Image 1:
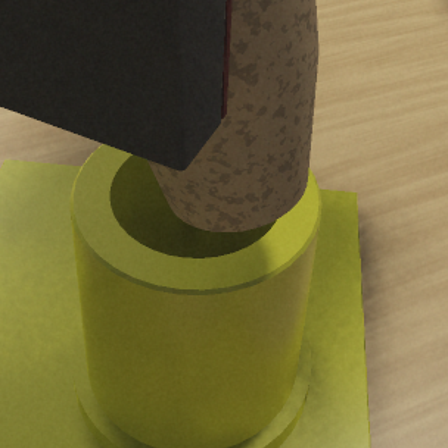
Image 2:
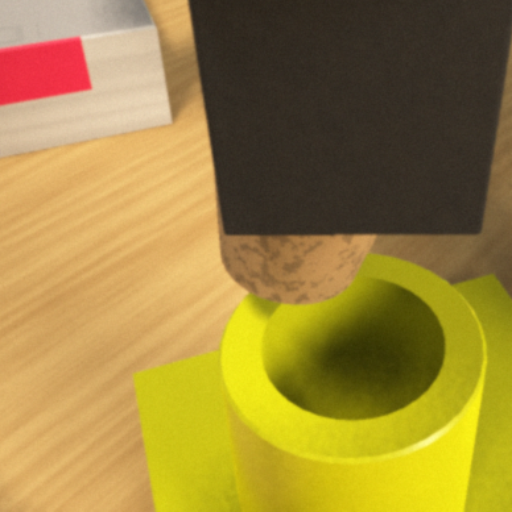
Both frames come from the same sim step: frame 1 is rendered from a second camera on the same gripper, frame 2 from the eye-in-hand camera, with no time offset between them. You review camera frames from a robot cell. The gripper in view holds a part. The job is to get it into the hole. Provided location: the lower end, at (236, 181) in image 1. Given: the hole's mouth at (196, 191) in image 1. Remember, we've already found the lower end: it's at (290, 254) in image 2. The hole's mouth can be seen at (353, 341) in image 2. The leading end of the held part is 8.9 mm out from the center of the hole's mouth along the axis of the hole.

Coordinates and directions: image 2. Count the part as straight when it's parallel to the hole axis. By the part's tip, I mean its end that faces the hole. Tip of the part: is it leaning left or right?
Left.

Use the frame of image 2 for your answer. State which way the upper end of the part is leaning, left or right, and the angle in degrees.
Right, 11 degrees

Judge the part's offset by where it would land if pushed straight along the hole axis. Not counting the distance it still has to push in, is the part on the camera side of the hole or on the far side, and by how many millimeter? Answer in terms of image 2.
On the far side, 5.3 mm.

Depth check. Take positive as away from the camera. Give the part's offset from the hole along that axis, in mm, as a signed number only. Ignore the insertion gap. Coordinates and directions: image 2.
+5.3

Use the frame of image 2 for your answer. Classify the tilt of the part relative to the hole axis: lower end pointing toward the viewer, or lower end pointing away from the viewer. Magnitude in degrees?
toward, 1°

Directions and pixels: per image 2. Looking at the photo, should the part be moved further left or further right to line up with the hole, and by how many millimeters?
Further right, 6.8 mm

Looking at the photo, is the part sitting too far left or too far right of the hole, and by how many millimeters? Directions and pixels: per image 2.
Too far left, 6.8 mm
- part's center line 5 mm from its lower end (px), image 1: (229, 144)
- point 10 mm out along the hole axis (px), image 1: (198, 128)
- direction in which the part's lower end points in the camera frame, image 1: [0.15, 0.84, 0.52]
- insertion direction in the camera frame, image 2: [-0.04, 0.81, 0.58]
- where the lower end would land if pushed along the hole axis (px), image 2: (293, 310)
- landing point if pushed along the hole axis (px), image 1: (233, 238)
